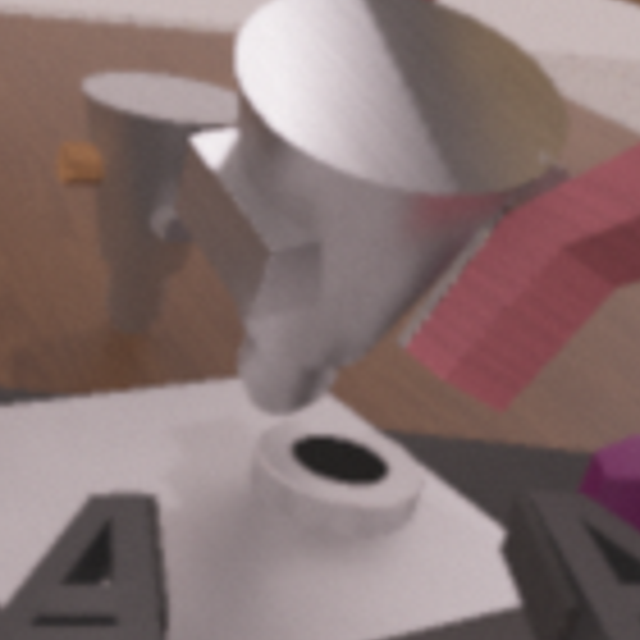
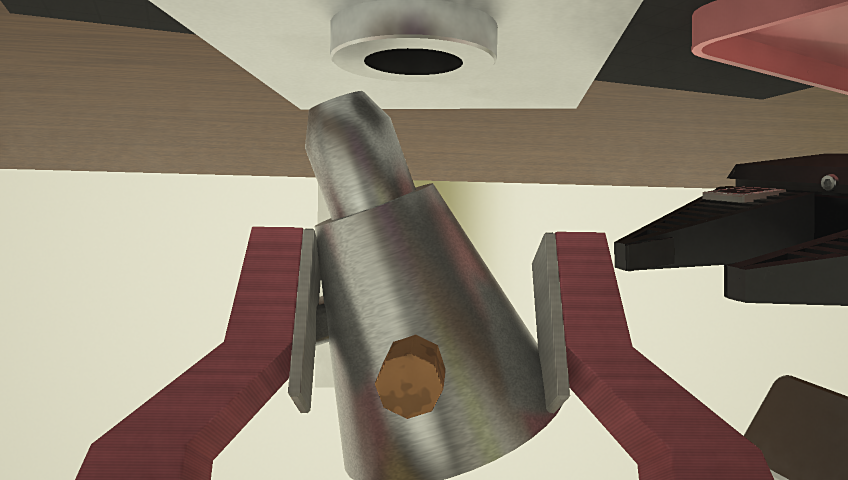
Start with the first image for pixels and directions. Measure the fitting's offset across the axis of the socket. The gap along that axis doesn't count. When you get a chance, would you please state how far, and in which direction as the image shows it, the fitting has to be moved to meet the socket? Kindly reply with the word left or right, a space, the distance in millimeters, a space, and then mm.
right 12.7 mm
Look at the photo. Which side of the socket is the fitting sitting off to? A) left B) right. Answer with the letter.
A
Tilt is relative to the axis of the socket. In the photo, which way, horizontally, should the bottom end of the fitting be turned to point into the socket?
Right
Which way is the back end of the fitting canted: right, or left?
It's canted right.
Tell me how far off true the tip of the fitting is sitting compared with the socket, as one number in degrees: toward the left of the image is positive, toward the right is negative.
6°
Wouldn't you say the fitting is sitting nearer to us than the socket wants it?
No
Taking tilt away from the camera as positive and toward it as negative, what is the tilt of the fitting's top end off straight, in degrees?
-21°
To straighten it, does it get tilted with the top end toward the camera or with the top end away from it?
Top away
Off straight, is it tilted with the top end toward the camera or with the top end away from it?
Top toward
